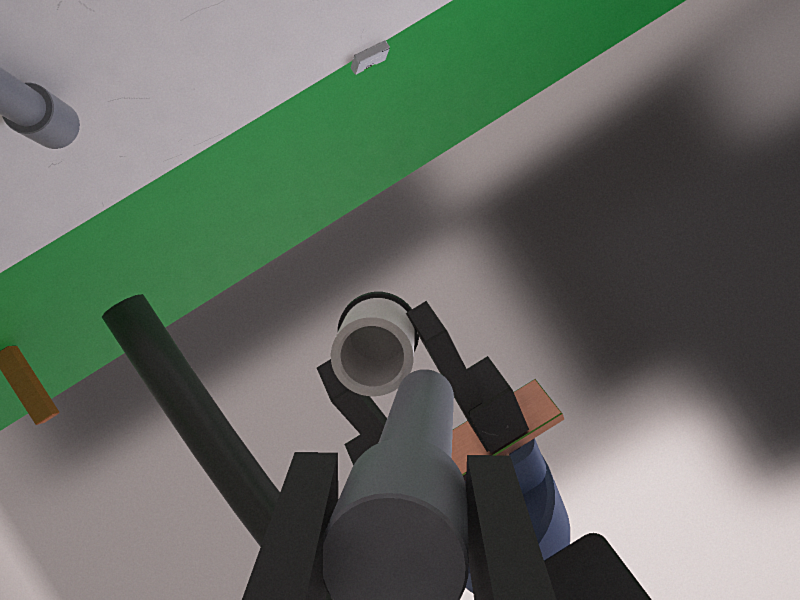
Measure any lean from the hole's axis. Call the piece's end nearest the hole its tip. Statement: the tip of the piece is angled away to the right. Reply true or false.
true

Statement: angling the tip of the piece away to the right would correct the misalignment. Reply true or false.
false

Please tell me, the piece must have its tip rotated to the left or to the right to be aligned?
To the left.

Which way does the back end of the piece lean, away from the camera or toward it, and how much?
Toward the camera, 5 degrees.

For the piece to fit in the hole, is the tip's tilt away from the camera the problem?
Yes

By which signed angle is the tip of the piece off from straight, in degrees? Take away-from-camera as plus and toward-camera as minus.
+5°

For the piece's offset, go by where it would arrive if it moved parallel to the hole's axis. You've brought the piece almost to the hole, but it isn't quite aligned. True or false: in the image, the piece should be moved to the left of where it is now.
True

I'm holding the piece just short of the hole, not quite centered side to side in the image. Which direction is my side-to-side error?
Rightward.

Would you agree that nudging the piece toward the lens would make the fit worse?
No
